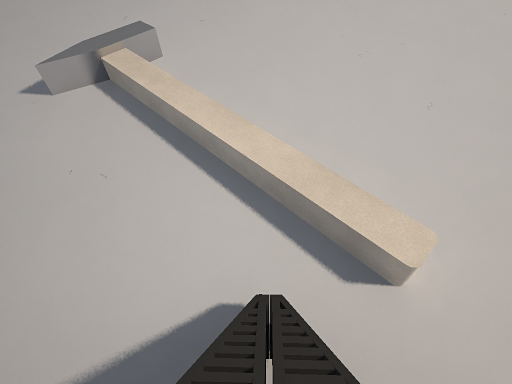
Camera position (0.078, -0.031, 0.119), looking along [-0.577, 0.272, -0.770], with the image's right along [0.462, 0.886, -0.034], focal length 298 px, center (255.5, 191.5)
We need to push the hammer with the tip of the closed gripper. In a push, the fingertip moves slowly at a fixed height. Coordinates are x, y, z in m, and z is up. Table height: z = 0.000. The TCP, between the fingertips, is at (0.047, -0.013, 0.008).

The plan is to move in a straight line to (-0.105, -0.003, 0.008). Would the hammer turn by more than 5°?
Yes.

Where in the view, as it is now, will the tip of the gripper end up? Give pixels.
(171, 98)

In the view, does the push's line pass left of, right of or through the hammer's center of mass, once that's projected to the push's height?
Right of it
